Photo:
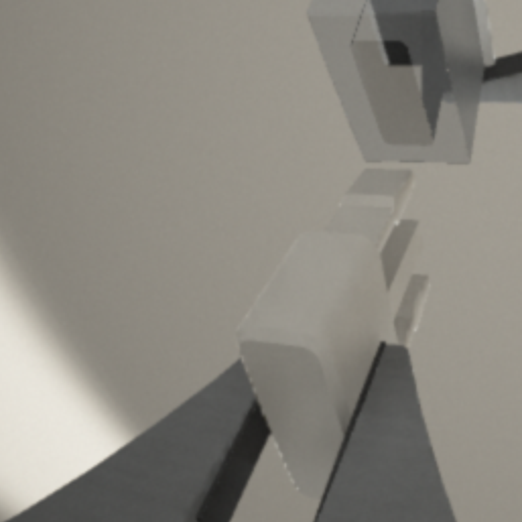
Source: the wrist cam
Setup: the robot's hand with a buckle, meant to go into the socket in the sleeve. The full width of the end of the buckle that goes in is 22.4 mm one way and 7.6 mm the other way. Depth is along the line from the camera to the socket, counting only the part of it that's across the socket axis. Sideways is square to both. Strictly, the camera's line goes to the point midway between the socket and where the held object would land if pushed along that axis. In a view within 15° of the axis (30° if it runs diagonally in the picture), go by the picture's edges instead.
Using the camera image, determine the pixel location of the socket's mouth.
[394, 97]
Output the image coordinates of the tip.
[397, 230]
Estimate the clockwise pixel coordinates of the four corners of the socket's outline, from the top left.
[347, 40], [405, 40], [435, 145], [384, 144]
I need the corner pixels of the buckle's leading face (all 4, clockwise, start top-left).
[363, 168], [414, 170], [430, 286], [383, 284]
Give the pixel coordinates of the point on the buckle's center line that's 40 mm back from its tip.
[306, 429]
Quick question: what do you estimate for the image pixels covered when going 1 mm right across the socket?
6.7
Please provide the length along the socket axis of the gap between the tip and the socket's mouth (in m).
0.0153 m
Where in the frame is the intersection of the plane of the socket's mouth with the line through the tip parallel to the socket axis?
[413, 147]
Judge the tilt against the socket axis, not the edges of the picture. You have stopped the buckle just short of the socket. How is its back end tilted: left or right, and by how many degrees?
Left, 9.8°
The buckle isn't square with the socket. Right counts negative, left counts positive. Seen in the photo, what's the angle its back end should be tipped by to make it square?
-9.8°
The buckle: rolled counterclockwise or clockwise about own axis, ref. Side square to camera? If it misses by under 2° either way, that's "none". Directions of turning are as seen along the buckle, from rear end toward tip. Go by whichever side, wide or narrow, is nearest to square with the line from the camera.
counterclockwise
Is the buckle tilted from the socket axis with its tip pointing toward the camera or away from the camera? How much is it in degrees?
away, 25.7°
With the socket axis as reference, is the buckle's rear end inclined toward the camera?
yes
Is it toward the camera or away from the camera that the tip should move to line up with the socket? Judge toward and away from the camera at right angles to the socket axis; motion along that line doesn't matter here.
toward
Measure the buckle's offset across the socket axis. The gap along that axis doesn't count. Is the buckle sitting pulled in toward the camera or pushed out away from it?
Pushed out away from the camera, 11.2 mm.
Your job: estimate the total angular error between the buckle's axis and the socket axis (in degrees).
27.4°
